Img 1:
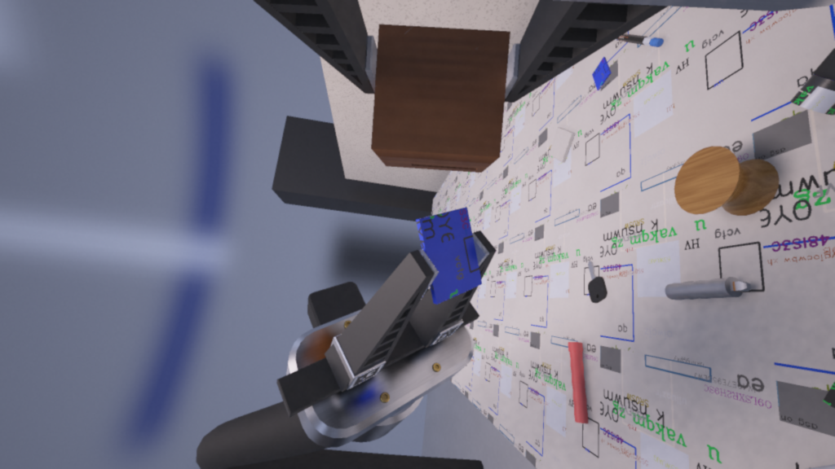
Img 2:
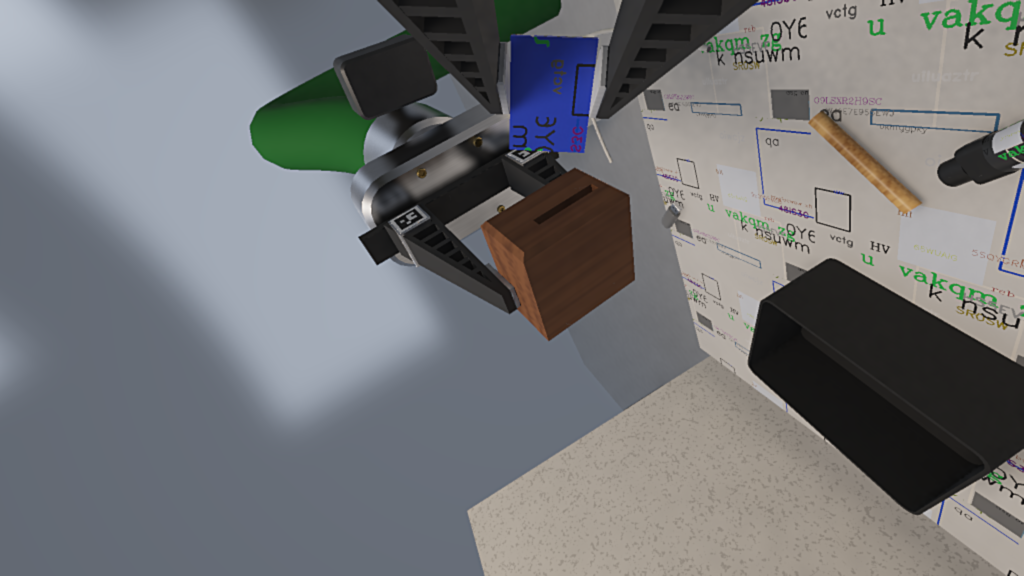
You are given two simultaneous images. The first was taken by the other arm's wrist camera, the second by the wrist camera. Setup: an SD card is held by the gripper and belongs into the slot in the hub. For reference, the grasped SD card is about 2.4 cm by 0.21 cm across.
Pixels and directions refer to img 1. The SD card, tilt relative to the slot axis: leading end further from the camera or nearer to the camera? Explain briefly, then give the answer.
If it were straight, the SD card would be seen about 89° from end-on
It's seen about 93° from end-on
Its back end leans 93 - 89 = 4° further from the camera, so its leading end points nearer to the camera
So: nearer
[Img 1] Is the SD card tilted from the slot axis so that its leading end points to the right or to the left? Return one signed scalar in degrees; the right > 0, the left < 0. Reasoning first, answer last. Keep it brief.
Leading end at x=442, y=213
30 mm back along its center line: x=458, y=288
If it were straight, that would be at x=436, y=291
The difference has a component of 21.1 px to the right
At about 2.61 px/mm, that's 21.1 / 2.61 = 8.1 mm
Its back end leans asin(8.1 / 30) = 16° that way, so its leading end points to the left
So: -16
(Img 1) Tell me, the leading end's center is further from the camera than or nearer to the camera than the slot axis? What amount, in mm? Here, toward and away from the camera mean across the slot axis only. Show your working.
Img 1: leading end at x=442, y=213, slot at x=444, y=167
Img 2: leading end at x=546, y=150, slot at x=566, y=203
Let g be the gap along the axis, d the offset away from img 1's camera, and s the offset to the right in img 1
s ≈ 0.7 mm
In img 1 it looks 17.1 mm out along the axis: 0.99 g + 0.15 d = 17.1
In img 2 it looks 18.0 mm out along the axis: 0.82 g - 0.48 d + 0.32 s = 18.0
Solving: g = 18.2 mm, d = -6.0 mm
So: 6.0 mm nearer
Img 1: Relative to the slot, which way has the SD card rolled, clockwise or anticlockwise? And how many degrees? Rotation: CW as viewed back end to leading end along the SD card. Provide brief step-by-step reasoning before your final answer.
Across its leading end, its midline runs from x=417, y=219 to x=465, y=207
Matched to the slot, that would run from x=411, y=219 to x=473, y=206
So it's rolled about 37° clockwise
So: 37 degrees clockwise
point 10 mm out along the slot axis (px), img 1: x=442, y=192
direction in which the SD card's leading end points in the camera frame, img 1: [-0.20, -0.97, -0.10]
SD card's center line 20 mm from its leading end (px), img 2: x=551, y=83
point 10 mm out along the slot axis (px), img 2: x=561, y=178
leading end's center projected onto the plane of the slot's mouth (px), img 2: x=556, y=196
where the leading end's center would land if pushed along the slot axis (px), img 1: x=446, y=164
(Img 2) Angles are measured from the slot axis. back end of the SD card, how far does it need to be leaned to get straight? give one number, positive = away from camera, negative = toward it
-5°
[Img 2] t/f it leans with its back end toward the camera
false
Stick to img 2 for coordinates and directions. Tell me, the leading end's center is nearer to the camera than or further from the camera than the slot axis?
further
